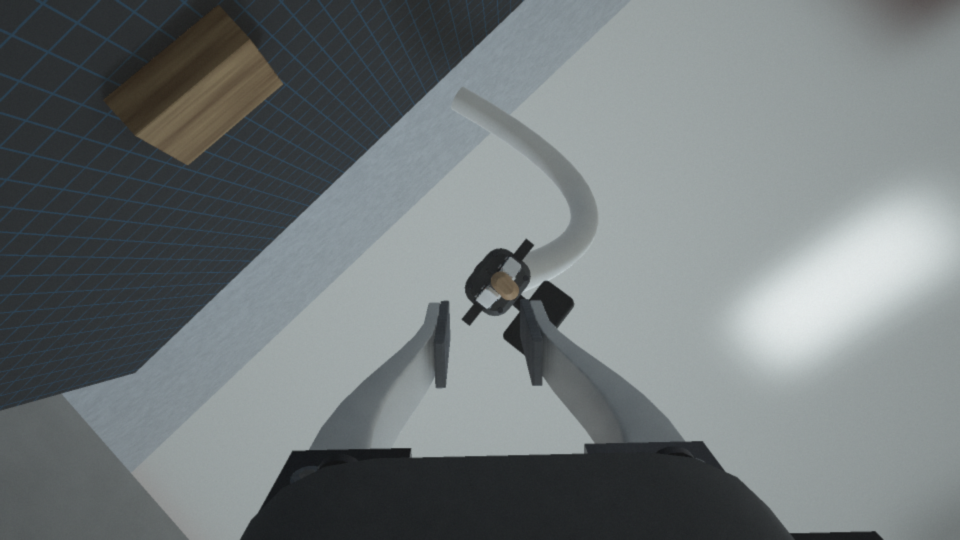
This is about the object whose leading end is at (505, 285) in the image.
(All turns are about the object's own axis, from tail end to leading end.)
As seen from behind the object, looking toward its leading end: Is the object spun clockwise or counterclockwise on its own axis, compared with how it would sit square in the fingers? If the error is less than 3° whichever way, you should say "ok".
Counterclockwise
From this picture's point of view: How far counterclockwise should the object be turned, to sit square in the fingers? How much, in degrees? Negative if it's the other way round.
8.5
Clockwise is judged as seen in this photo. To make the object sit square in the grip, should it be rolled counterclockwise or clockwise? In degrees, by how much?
8.5° counterclockwise
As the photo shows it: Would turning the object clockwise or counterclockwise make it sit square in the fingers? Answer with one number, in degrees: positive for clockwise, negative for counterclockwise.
-8.5
